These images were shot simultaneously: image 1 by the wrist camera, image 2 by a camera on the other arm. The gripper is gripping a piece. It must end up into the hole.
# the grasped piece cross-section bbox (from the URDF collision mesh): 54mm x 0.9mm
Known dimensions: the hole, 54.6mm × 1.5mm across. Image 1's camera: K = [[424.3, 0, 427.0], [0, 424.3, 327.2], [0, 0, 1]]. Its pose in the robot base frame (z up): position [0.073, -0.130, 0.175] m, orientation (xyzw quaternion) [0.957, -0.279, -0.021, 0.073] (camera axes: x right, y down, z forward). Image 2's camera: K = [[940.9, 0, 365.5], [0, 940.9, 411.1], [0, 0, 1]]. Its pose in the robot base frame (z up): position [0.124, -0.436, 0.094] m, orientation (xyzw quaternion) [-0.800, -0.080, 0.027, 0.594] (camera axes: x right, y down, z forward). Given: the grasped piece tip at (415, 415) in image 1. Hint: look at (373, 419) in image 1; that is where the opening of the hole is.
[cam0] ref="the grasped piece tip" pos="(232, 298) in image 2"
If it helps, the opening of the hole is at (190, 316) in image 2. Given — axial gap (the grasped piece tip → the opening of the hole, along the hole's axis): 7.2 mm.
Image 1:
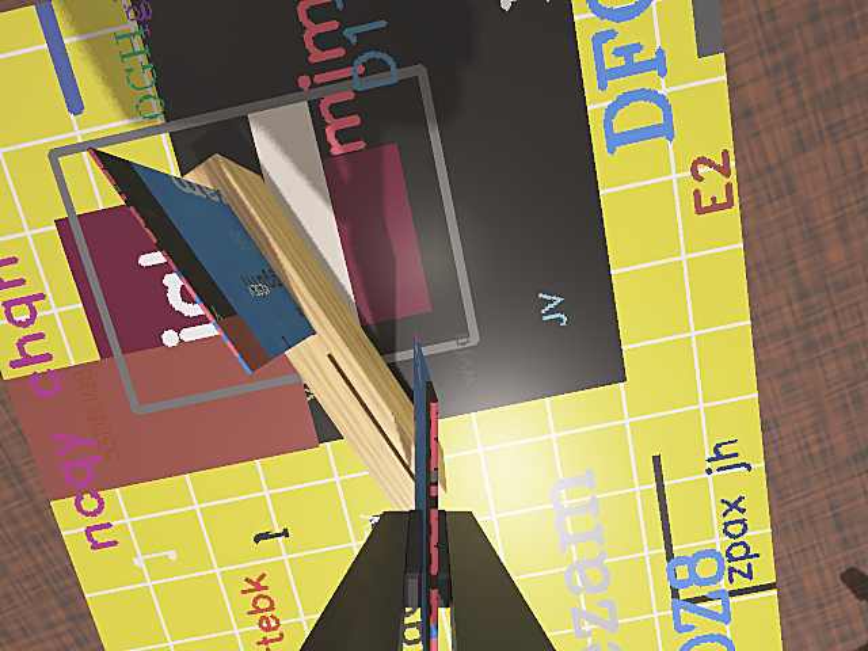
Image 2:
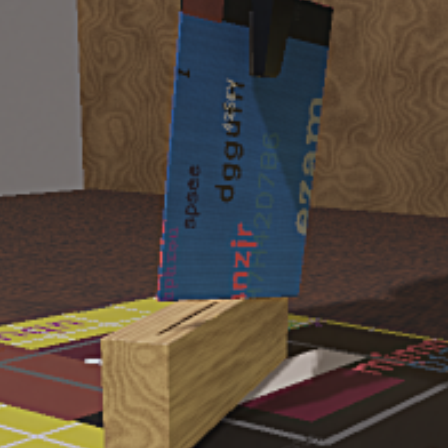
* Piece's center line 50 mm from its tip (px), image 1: (421, 484)
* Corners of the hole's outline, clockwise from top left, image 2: (156, 333), (215, 301), (219, 301), (161, 334)
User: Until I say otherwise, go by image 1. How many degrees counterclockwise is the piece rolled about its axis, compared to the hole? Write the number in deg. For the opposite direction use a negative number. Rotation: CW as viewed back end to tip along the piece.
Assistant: -33
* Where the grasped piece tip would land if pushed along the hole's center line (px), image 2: (232, 322)
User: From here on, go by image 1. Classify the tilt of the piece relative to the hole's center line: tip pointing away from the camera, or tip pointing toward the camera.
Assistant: Away
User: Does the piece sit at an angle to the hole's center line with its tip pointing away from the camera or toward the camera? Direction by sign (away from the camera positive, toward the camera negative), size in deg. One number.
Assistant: 5
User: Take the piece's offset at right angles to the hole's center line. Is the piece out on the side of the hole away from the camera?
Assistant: No
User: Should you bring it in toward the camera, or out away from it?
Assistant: Out away from it
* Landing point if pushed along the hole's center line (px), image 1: (415, 408)
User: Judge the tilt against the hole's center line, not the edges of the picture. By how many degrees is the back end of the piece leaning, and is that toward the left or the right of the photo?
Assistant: 2°, toward the right.
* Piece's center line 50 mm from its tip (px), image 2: (250, 124)
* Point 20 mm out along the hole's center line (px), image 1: (365, 444)
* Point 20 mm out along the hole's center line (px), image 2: (190, 250)
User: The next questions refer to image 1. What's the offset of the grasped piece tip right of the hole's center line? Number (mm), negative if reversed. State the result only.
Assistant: 13.4
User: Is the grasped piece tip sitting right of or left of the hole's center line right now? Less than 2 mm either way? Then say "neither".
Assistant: Right
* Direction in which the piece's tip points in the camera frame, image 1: [-0.06, -0.08, 1.00]
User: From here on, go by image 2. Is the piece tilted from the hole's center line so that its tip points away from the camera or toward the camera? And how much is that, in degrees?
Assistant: 0 degrees
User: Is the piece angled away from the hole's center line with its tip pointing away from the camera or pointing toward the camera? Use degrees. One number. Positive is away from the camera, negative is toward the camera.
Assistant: 0
